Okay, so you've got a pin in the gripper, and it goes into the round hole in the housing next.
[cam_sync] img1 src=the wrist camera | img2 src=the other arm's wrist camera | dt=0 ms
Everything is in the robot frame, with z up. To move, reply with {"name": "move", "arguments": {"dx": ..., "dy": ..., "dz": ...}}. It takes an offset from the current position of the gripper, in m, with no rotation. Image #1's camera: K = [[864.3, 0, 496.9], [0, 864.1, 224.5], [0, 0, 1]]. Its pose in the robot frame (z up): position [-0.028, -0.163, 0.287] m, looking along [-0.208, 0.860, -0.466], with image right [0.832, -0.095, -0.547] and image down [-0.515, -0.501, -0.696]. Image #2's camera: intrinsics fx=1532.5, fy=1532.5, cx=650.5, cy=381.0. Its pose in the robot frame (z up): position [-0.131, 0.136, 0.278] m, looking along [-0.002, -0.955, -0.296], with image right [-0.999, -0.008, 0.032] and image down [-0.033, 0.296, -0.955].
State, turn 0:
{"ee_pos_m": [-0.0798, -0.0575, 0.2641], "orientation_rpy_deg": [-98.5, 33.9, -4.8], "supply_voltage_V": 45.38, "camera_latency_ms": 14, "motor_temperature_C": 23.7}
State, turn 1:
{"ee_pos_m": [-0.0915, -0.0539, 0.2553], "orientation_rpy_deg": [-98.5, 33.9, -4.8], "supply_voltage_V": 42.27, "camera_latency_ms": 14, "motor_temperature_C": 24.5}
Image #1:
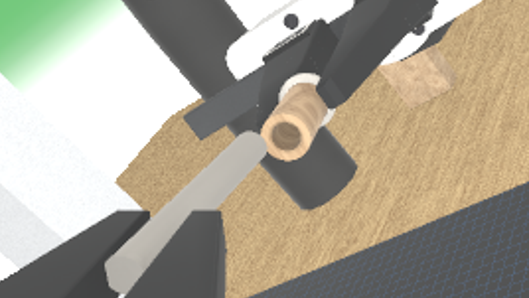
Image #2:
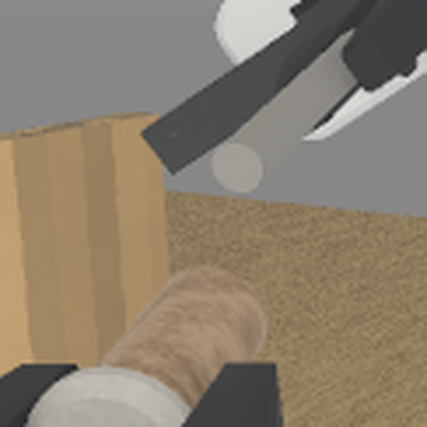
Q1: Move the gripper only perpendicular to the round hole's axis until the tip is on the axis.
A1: {"name": "move", "arguments": {"dx": -0.0041, "dy": -0.0007, "dz": -0.0060}}
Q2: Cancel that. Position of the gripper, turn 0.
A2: [-0.0798, -0.0575, 0.2641]
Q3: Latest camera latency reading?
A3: 14 ms
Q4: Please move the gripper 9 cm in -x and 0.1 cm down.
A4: {"name": "move", "arguments": {"dx": -0.0900, "dy": 0.0000, "dz": -0.0010}}
